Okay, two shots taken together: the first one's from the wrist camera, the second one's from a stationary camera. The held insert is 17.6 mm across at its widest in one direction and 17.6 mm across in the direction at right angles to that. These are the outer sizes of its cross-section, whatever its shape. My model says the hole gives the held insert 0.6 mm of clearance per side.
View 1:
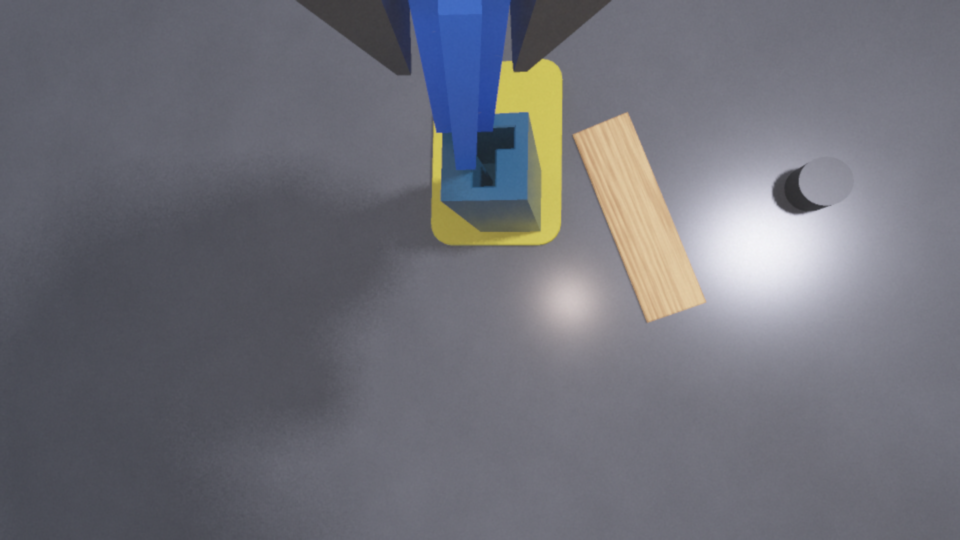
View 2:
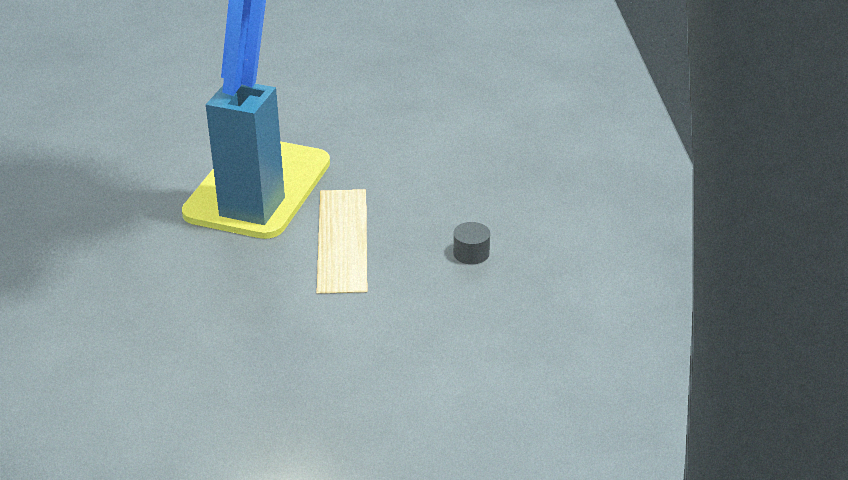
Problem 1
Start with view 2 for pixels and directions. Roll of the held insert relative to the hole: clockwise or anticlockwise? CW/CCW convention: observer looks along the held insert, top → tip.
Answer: Anticlockwise

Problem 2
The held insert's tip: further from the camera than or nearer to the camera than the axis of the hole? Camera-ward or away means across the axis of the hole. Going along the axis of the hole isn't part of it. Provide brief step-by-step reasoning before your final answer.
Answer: View 2: tip at (234, 85), hole at (241, 95)
View 1: tip at (464, 141), hole at (484, 156)
Let g be the gap along the axis, d the offset away from view 2's camera, and s the offset to the right in view 2
s ≈ -3.0 mm
In view 2 it looks 5.6 mm out along the axis: 0.86 g + 0.51 d = 5.6
In view 1 it looks 7.1 mm out along the axis: 0.33 g + 0.94 d - 0.05 s = 7.1
Solving: g = 2.7 mm, d = 6.5 mm
So: Further

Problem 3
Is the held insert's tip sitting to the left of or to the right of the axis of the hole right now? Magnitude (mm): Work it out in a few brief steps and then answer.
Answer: Tip at (234, 85), hole at (241, 95)
Gap along the axis ≈ 2.8 mm
Pushed straight in, it lands at (234, 90)
Its miss has a component of 5.8 px to the left
Scale that way ≈ 1.92 px/mm
Offset = 5.8 / 1.92 = 3.0 mm
So: 3.0 mm left

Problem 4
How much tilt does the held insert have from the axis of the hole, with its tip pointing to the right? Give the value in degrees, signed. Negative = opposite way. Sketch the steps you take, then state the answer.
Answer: Tip at (234, 85)
30 mm back along its center line: (239, 37)
If it were straight, that would be at (228, 34)
The difference has a component of 10.2 px to the right
At about 1.97 px/mm, that's 10.2 / 1.97 = 5.2 mm
Its top leans asin(5.2 / 30) = 10° that way, so its tip points to the left
So: -10

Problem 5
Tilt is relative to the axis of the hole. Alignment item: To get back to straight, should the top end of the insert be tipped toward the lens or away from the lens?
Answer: The top end should be tipped 6° away from the lens.

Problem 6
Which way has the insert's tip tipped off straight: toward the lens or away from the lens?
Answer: Away from the lens, by 6°.

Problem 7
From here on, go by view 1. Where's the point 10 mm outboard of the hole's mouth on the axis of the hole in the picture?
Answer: (478, 147)

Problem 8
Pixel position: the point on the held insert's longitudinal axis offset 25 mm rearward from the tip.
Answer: (463, 111)

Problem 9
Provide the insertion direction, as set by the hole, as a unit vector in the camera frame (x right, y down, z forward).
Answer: [0.18, 0.06, 0.98]

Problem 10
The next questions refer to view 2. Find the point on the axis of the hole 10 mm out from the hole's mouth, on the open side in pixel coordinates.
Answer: (239, 79)

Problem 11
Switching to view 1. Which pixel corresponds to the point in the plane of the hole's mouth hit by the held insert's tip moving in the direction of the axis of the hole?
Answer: (466, 144)

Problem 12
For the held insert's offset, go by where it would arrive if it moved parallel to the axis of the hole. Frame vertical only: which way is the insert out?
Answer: Toward the top

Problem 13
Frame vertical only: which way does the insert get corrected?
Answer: Toward the bottom
